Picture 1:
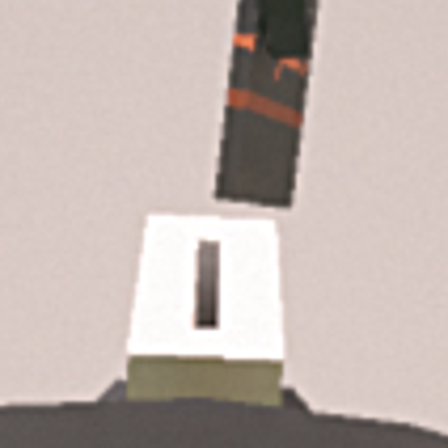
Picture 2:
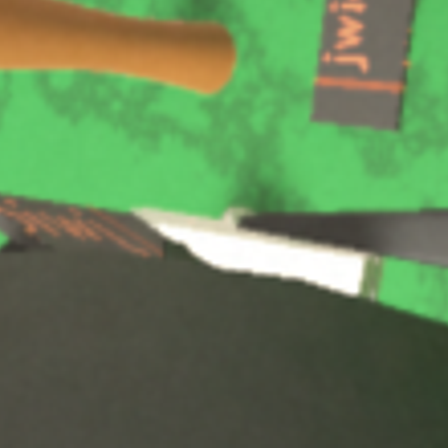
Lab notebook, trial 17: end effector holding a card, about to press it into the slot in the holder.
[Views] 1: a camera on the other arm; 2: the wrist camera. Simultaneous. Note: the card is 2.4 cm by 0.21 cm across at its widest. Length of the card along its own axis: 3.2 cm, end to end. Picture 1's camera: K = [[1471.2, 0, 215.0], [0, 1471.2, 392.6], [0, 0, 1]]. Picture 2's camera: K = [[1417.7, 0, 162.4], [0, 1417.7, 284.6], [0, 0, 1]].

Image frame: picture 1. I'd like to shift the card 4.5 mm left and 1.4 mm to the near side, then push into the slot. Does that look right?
No. Tilt the card's tail end 4° left and 20° to the near side, pivoting on its leading end. Turn it 17° counterclockwise, as seen from its tail end. Then make that move, and guide it straight in.
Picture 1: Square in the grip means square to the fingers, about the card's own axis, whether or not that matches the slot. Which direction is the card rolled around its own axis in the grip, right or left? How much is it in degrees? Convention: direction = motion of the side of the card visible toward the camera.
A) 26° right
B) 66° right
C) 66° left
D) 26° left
D
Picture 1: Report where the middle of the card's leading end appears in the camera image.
(255, 205)
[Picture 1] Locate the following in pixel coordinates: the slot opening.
(209, 279)
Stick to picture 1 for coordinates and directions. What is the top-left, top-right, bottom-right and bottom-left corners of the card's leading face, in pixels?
(213, 199), (234, 202), (292, 210), (273, 207)
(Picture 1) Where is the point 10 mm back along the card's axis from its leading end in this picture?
(267, 108)
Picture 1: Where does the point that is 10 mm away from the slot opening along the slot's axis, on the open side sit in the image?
(213, 189)
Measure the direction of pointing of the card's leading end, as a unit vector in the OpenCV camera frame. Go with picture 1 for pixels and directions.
[-0.12, 0.98, 0.13]
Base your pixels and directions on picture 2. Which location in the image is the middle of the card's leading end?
(196, 261)
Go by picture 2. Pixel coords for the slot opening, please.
(217, 291)
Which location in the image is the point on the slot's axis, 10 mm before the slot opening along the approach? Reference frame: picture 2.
(197, 299)
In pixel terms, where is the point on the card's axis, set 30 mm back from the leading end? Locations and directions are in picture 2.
(41, 244)
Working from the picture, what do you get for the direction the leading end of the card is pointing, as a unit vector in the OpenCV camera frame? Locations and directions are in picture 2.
[0.58, 0.05, 0.81]
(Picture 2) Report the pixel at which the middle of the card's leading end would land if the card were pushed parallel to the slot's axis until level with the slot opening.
(212, 256)
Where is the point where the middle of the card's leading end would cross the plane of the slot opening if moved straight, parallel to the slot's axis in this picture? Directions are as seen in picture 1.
(251, 276)
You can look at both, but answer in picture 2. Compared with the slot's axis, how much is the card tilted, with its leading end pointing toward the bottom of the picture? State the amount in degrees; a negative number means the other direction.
13
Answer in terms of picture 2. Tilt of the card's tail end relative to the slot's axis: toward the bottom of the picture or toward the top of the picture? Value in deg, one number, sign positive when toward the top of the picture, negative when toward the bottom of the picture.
13
